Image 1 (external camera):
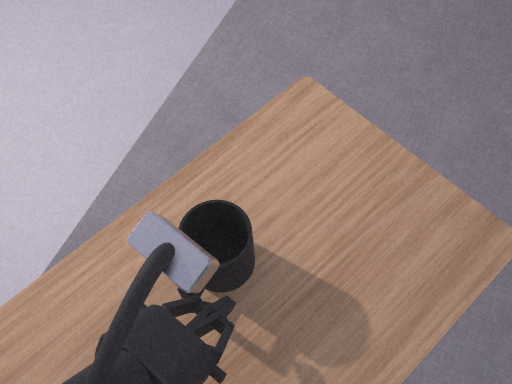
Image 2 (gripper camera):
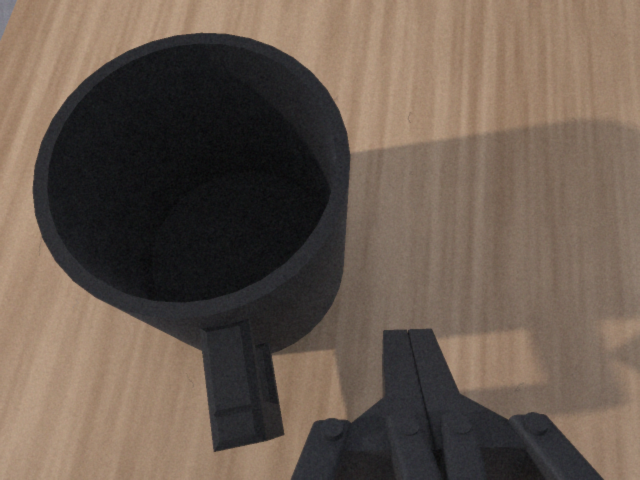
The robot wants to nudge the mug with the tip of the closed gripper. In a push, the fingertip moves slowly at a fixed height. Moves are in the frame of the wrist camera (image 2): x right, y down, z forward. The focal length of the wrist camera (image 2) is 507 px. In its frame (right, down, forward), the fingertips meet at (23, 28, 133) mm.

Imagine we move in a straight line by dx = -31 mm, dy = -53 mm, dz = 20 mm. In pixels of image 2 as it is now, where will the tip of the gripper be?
(291, 155)

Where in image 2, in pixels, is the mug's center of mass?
(231, 244)

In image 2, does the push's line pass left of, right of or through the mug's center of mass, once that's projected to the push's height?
Right of it

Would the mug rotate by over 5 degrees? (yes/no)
yes

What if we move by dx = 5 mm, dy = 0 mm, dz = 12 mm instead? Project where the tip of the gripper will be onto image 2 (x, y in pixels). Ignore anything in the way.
(418, 338)

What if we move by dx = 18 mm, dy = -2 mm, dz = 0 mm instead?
(474, 339)

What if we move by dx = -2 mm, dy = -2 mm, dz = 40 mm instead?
(382, 316)

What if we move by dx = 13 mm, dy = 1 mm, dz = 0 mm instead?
(457, 352)

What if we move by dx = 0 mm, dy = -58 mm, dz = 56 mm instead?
(380, 159)

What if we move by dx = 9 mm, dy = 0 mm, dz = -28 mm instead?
(473, 375)

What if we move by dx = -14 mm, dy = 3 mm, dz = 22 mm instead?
(347, 341)

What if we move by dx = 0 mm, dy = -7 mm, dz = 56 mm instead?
(380, 295)
